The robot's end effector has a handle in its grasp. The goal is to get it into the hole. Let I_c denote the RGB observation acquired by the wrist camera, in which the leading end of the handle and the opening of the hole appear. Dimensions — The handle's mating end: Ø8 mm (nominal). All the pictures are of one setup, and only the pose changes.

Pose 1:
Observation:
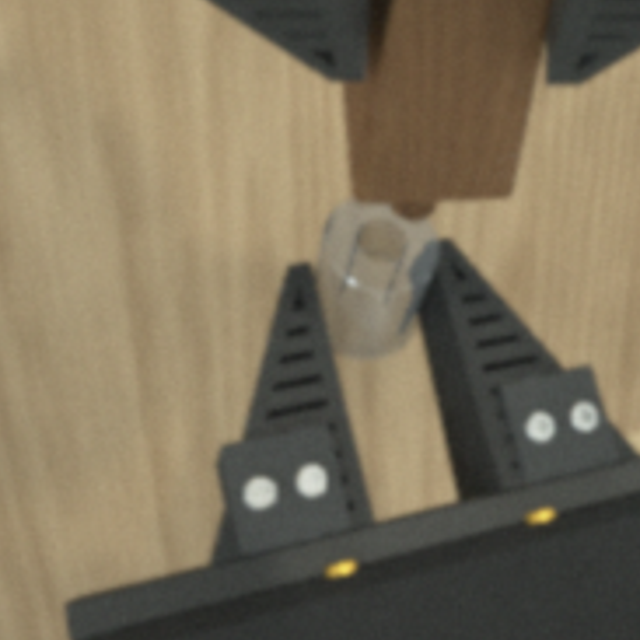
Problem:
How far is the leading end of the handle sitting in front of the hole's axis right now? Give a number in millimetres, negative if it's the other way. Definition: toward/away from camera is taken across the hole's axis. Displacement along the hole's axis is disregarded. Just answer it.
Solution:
-1.3
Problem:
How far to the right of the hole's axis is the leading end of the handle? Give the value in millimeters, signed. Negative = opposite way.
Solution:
2.6

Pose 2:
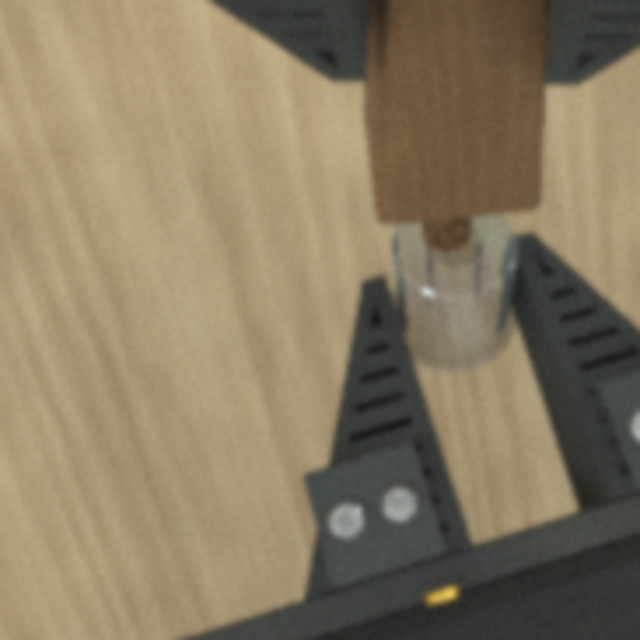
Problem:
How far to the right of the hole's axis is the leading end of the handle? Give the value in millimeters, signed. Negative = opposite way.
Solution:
-1.4

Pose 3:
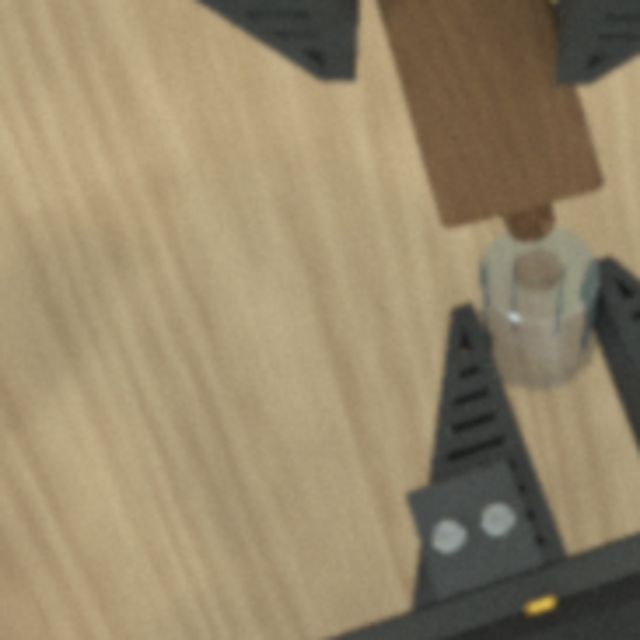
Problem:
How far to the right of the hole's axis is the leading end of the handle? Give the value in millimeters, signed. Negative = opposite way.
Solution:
-1.5

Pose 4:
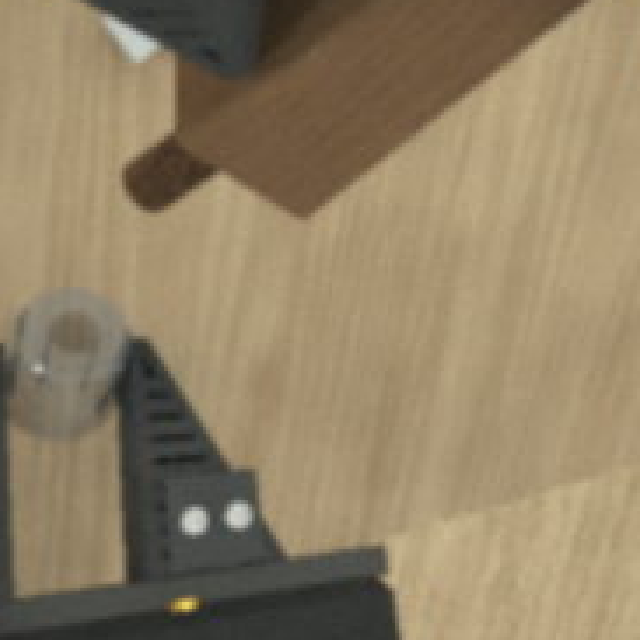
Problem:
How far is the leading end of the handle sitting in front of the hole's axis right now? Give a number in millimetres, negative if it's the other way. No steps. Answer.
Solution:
6.4
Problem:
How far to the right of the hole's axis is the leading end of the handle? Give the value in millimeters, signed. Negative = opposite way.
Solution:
3.9

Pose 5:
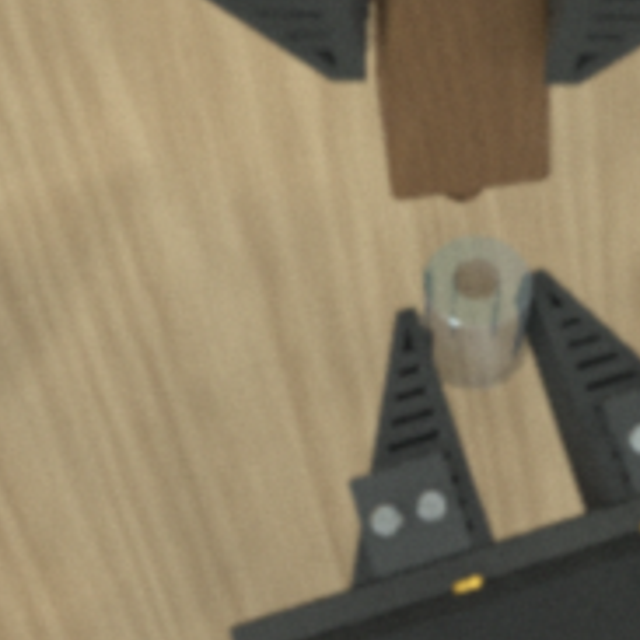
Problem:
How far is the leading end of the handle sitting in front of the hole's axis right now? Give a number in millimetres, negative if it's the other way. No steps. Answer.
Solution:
-2.0
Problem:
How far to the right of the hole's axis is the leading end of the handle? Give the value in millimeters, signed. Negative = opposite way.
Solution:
-3.4

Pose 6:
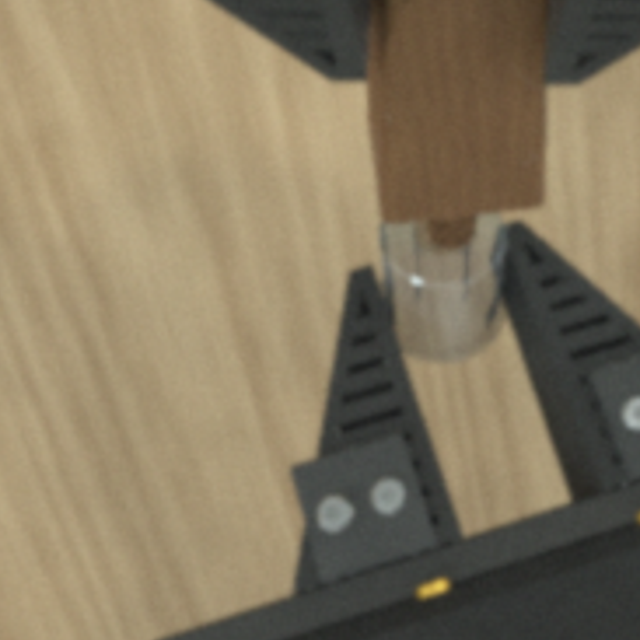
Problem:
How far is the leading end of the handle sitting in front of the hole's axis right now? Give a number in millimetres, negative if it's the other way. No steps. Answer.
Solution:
-0.3
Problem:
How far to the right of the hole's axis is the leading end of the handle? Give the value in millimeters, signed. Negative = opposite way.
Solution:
1.4
